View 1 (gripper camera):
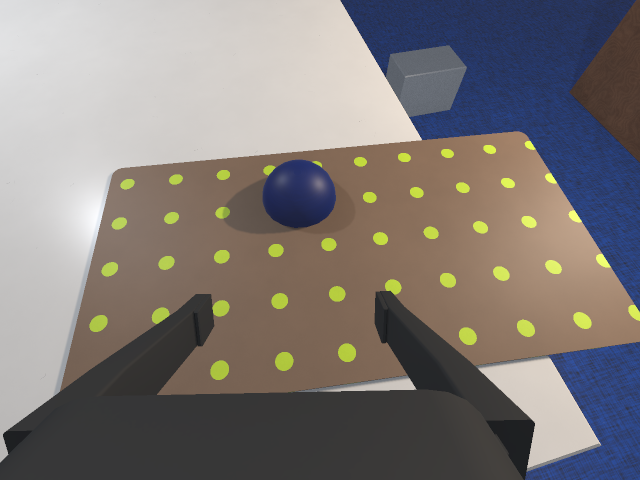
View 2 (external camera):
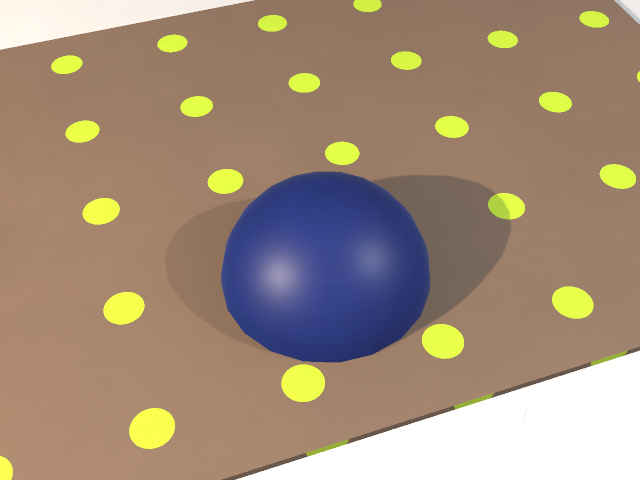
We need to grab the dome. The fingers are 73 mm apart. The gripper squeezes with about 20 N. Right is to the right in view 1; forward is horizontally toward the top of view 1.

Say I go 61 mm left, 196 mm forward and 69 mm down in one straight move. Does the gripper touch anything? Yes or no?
No
